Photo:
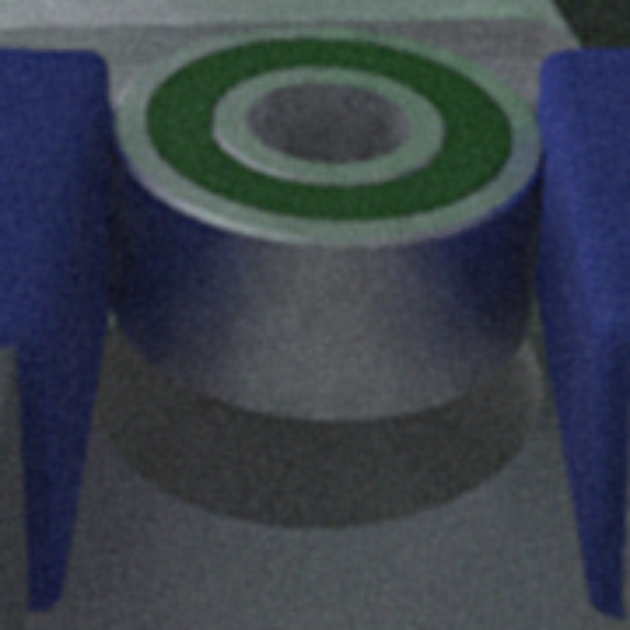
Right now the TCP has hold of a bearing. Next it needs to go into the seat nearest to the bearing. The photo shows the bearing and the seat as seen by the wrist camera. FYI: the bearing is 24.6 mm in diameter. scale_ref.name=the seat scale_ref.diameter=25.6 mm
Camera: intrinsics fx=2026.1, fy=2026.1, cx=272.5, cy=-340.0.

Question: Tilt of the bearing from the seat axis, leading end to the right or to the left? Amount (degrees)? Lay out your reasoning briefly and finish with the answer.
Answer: Leading end at (319, 285)
10 mm back along its center line: (328, 131)
If it were straight, that would be at (318, 131)
The difference has a component of 9.5 px to the right
At about 17.64 px/mm, that's 9.5 / 17.64 = 0.5 mm
Its rear end leans asin(0.5 / 10) = 3° that way, so its leading end points to the left
Answer: left, 3 degrees
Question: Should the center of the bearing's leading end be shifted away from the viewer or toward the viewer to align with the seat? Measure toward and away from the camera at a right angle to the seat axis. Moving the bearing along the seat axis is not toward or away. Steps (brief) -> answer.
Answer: Leading end at (319, 285), seat at (315, 372)
Gap along the axis ≈ 3.3 mm
Pushed straight in, it lands at (319, 334)
Its miss has a component of 38.1 px away from the viewer
Scale that way ≈ 10.61 px/mm
Offset = 38.1 / 10.61 = 3.6 mm
Answer: toward
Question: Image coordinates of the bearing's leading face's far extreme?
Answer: (318, 175)
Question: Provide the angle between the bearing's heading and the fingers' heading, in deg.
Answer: 91 degrees
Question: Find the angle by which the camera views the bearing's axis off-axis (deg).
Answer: 57 degrees
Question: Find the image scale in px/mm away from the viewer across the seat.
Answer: 10.9
